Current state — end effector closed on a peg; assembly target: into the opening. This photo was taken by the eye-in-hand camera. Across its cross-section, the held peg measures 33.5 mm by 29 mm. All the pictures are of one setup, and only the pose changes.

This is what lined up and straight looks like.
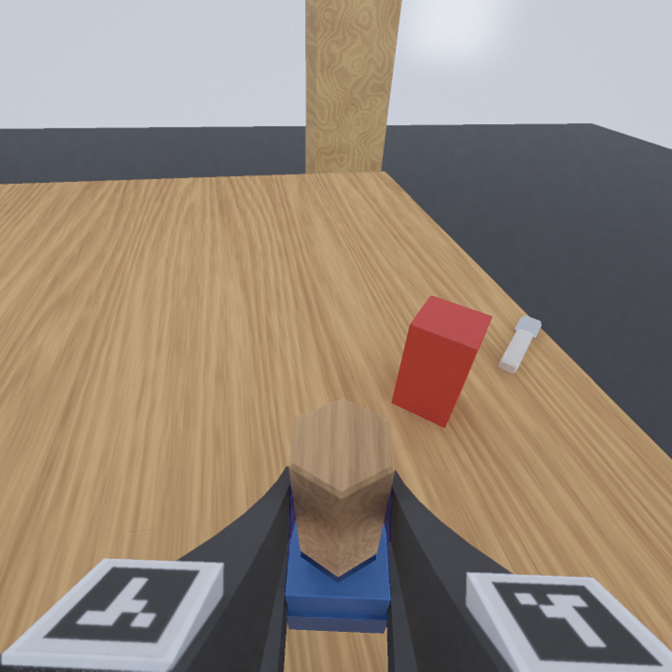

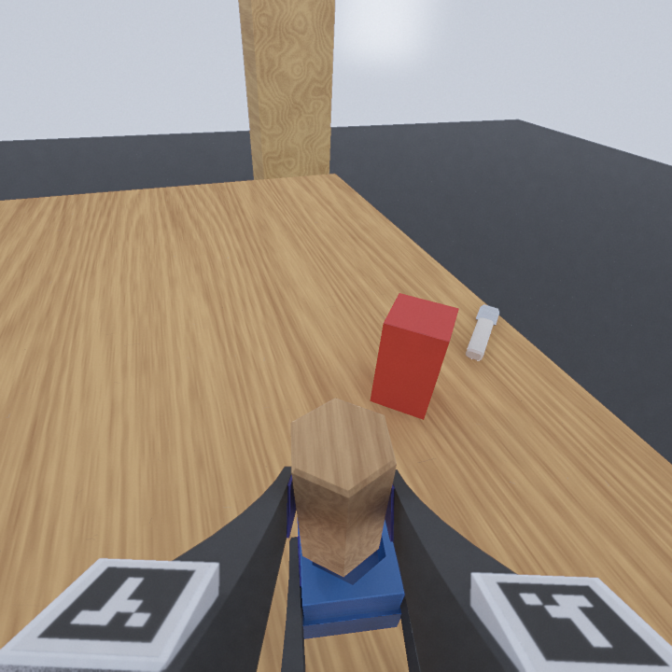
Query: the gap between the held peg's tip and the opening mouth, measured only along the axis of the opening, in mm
8.0 mm

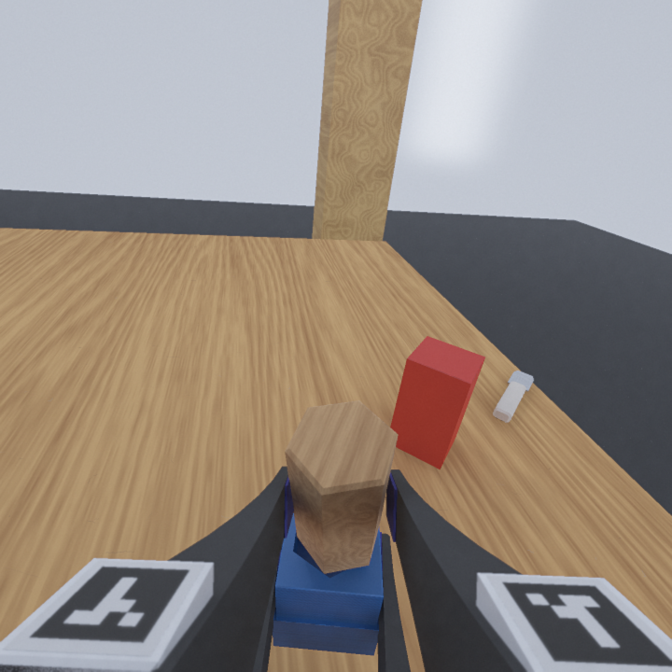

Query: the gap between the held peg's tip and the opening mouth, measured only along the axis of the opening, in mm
3.0 mm

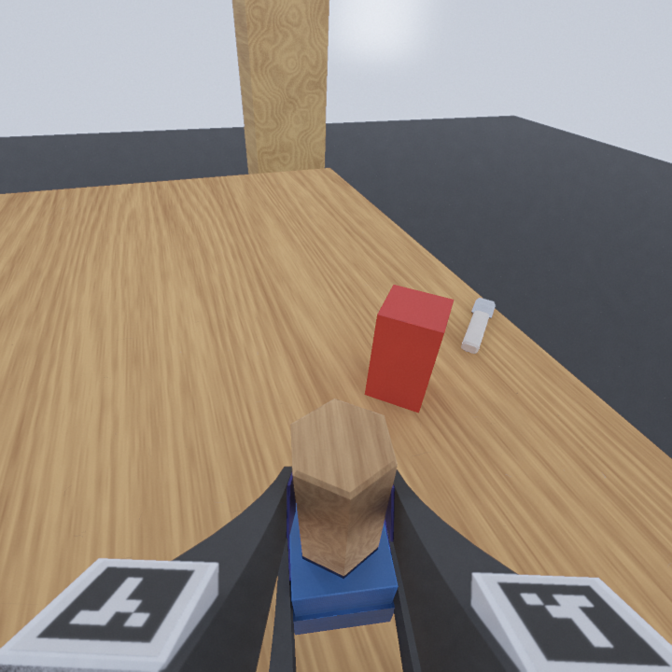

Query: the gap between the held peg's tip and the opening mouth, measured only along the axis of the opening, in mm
1.1 mm

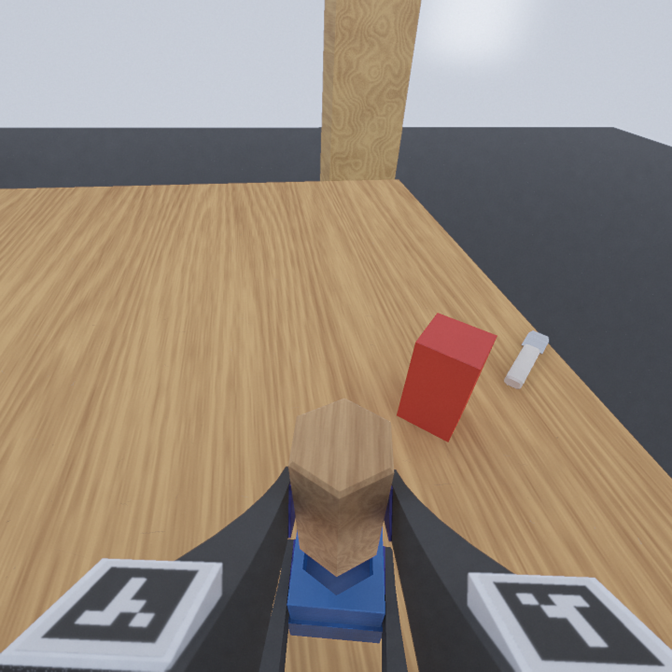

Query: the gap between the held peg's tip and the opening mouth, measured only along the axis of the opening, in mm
20.3 mm

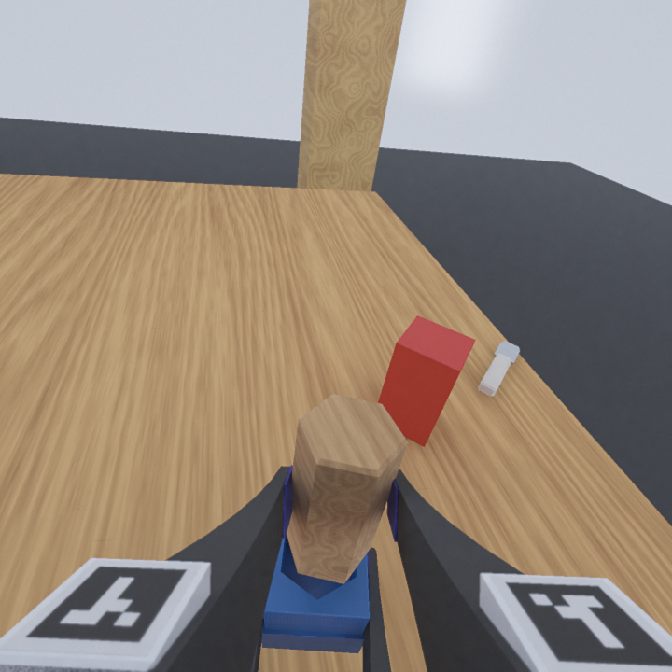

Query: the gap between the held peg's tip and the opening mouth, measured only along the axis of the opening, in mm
9.6 mm

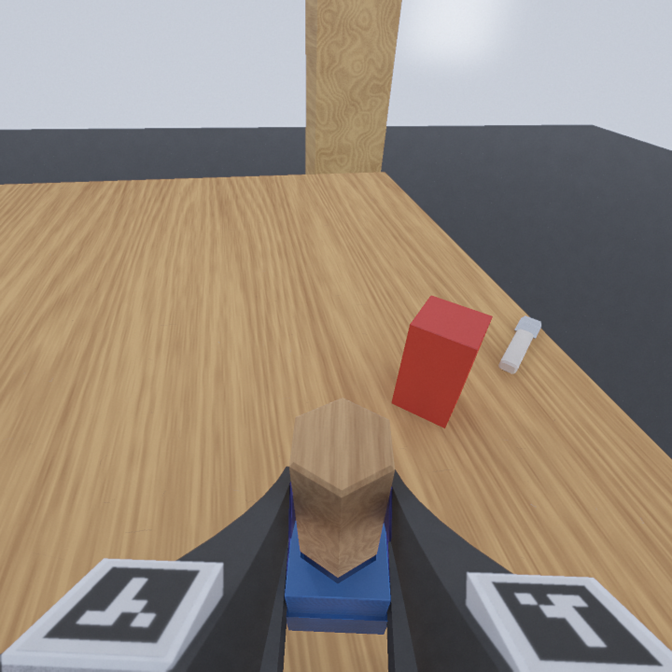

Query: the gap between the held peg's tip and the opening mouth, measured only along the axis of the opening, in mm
4.2 mm

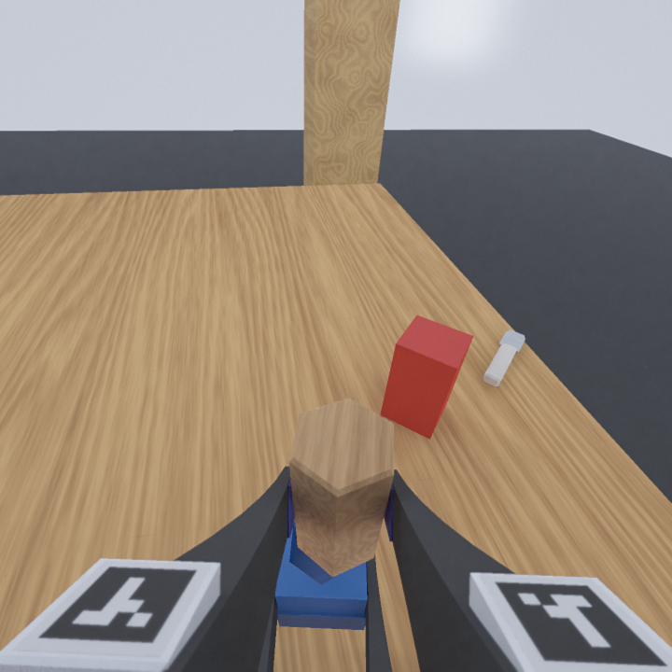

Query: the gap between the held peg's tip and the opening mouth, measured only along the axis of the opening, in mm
28.3 mm
